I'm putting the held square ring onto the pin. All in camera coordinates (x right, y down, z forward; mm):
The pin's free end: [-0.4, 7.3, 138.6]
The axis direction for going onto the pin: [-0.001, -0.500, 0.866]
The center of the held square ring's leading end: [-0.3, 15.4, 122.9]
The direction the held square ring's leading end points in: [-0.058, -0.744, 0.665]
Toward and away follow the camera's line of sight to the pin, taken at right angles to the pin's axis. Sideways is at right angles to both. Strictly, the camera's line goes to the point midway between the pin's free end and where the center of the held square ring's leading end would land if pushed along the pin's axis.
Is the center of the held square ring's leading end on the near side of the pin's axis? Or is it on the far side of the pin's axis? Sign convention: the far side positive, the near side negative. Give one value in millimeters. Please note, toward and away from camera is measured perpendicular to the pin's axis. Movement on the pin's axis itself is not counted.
-0.7
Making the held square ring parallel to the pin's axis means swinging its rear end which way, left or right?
left
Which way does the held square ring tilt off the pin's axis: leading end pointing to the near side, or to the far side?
near side
